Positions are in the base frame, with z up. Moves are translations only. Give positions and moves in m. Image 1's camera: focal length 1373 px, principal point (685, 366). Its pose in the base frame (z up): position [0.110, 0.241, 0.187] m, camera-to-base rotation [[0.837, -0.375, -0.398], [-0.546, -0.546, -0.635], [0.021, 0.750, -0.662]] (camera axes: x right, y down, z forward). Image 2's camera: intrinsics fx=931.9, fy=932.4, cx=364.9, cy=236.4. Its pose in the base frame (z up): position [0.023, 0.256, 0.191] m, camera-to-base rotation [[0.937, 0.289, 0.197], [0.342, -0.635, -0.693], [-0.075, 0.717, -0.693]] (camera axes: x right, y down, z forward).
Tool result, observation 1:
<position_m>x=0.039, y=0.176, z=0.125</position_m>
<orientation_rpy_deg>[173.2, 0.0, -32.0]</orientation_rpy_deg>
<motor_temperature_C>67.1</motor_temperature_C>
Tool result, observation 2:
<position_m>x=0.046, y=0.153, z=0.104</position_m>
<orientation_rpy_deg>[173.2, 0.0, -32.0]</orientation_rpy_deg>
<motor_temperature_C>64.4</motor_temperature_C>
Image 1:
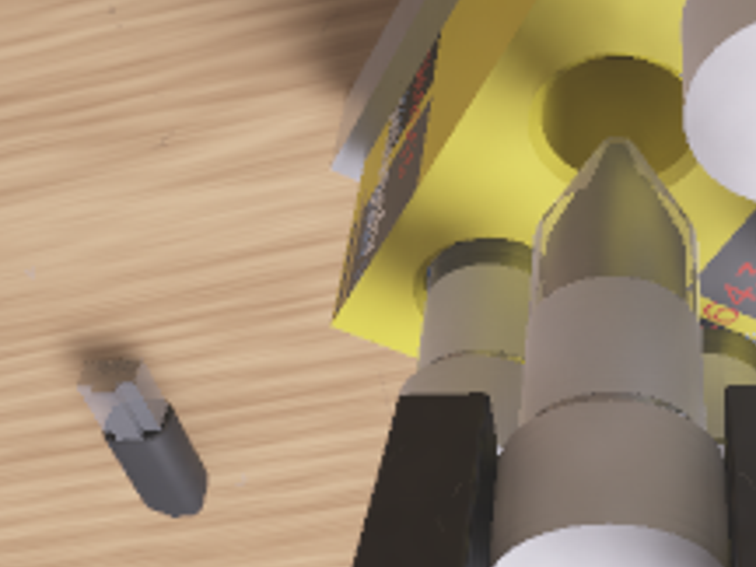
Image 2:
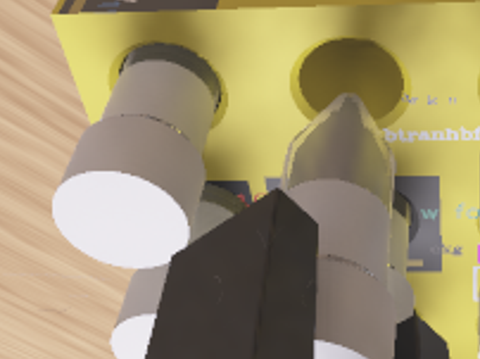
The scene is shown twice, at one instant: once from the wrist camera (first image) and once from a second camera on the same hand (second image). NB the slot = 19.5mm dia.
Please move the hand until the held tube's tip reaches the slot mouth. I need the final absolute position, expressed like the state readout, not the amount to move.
x=0.046, y=0.153, z=0.099
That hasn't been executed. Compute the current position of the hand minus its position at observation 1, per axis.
x=0.007, y=-0.023, z=-0.021
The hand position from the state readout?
x=0.046, y=0.153, z=0.104
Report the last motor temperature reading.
64.4 C
